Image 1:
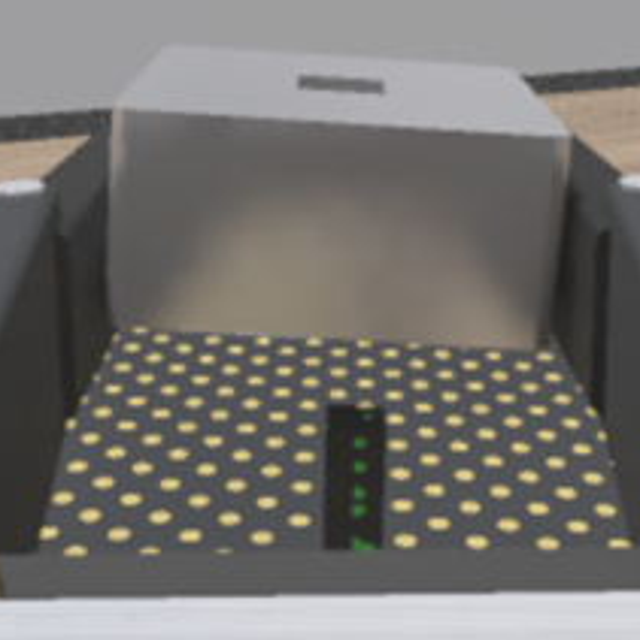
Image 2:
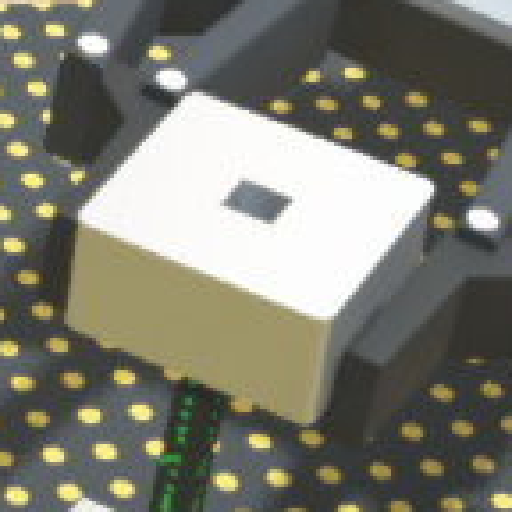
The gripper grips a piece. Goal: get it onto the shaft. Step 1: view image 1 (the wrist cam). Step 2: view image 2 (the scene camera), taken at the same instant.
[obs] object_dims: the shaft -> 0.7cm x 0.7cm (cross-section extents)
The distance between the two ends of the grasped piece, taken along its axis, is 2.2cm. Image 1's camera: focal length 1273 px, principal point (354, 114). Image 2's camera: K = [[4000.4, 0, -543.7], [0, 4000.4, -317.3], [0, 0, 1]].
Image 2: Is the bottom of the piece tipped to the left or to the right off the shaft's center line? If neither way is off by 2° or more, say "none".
right
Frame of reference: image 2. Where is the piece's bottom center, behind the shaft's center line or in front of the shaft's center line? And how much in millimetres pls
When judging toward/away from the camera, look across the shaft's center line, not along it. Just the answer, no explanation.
in front, 1 mm
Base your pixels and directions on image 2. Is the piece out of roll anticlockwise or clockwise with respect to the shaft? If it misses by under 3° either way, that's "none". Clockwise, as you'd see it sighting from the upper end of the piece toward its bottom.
none
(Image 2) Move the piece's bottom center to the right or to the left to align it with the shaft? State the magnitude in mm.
left, 3 mm
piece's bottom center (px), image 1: (328, 271)
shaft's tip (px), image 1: (355, 417)
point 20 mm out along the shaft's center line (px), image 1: (359, 253)
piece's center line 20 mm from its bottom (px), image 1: (340, 98)
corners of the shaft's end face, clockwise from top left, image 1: (325, 404), (384, 405), (386, 431), (325, 430)
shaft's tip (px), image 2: (201, 384)
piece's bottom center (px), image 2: (240, 307)
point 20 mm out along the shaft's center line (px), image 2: (221, 291)
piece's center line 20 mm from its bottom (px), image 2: (256, 209)
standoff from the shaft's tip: 18 mm
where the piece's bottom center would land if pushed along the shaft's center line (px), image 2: (222, 391)
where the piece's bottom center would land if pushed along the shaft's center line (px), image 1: (325, 419)
